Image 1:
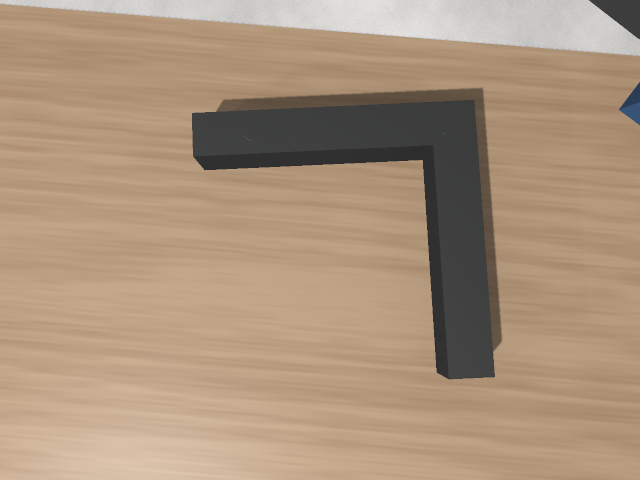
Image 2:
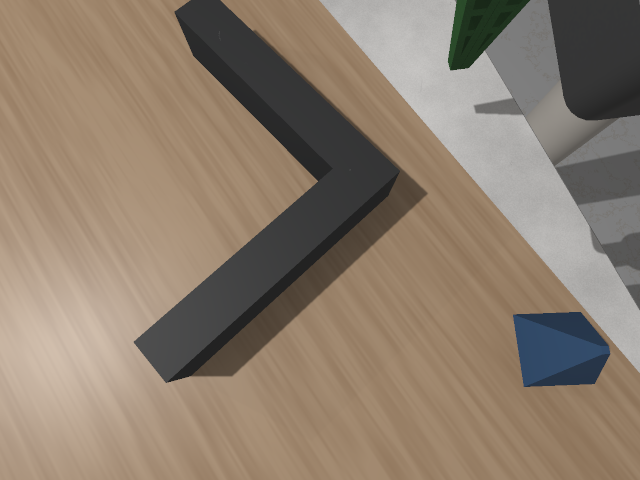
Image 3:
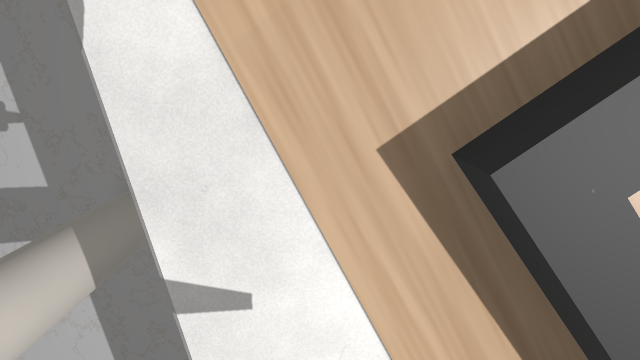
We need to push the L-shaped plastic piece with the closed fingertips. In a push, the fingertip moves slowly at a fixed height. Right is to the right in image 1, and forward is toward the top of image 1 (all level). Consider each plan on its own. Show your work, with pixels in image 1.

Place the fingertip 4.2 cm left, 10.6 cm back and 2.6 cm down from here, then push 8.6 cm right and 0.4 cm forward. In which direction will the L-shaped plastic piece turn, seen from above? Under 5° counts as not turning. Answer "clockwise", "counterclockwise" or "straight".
Center of mass: [388, 191]
Path: [349, 198] to [509, 191]
Looking along the push, its line passes 0.3 cm right of the center of mass.
That leaves almost no lever to turn it.
Answer: straight

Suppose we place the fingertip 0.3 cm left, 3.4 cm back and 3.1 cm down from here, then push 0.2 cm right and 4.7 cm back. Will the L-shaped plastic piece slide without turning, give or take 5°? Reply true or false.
Center of mass: [388, 191]
Path: [420, 72] to [425, 155]
Looking along the push, its line passes 2.3 cm left of the center of mass.
Pushing on the left turns it clockwise.
Answer: false

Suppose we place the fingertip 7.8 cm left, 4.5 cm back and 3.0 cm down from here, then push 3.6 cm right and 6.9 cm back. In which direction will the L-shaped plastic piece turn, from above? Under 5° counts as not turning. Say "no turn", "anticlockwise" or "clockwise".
Center of mass: [388, 191]
Path: [284, 91] to [350, 216]
Looking along the push, its line passes 2.3 cm right of the center of mass.
Pushing on the right turns it counterclockwise.
Answer: anticlockwise

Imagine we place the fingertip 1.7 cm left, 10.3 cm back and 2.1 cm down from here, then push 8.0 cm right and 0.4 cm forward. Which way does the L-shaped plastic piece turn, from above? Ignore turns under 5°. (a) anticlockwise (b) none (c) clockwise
Center of mass: [388, 191]
Path: [398, 191] to [548, 184]
Looking along the push, its line passes 0.1 cm right of the center of mass.
That leaves almost no lever to turn it.
Answer: b

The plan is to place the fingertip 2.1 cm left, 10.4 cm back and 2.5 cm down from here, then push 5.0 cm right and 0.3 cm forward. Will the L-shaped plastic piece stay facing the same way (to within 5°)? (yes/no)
Center of mass: [388, 191]
Path: [389, 195] to [482, 190]
Looking along the push, its line passes 0.2 cm right of the center of mass.
That leaves almost no lever to turn it.
Answer: yes

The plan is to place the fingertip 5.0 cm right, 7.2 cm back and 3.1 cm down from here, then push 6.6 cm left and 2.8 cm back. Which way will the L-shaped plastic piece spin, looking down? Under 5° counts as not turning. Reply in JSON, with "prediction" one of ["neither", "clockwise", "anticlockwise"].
Center of mass: [388, 191]
Path: [516, 139] to [397, 188]
The line of the push goes through the center of mass.
That leaves almost no lever to turn it.
Answer: {"prediction": "neither"}
